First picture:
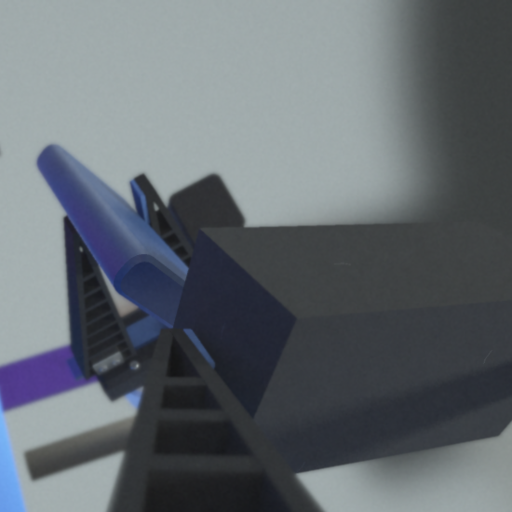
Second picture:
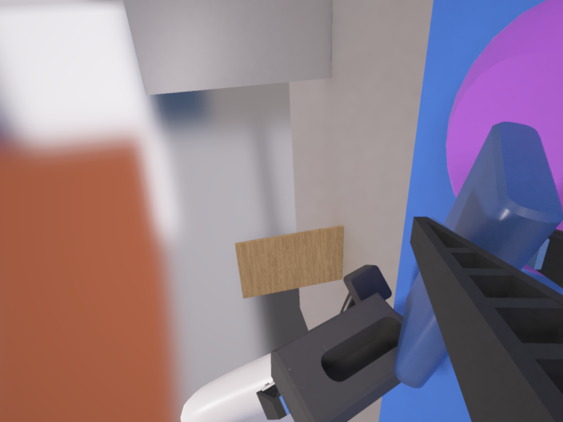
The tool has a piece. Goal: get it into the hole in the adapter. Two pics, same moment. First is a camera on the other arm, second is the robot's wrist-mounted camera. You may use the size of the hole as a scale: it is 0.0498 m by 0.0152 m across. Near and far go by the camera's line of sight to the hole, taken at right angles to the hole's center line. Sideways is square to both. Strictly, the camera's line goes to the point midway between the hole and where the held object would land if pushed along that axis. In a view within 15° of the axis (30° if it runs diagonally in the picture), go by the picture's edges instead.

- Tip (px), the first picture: (182, 310)
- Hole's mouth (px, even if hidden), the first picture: (282, 307)
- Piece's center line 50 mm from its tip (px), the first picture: (120, 231)
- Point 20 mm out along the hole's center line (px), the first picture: (238, 266)
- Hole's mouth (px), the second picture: (365, 346)
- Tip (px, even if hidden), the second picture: (414, 335)
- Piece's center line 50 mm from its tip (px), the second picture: (457, 267)
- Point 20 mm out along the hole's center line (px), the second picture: (373, 326)
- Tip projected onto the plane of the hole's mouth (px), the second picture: (403, 354)
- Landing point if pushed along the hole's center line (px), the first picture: (216, 353)

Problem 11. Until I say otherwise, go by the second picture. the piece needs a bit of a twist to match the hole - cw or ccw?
cw

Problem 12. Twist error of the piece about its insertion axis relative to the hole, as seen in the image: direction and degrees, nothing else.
counterclockwise 35°

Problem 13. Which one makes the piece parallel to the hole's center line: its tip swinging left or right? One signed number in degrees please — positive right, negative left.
0

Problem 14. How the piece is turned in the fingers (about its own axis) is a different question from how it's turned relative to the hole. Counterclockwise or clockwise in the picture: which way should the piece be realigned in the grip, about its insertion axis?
counterclockwise

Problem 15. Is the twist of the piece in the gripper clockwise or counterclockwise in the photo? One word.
clockwise

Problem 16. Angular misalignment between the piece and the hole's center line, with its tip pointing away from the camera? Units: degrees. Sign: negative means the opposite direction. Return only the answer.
0

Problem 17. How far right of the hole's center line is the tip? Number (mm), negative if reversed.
16.6

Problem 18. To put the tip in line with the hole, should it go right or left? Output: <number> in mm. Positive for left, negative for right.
16.6
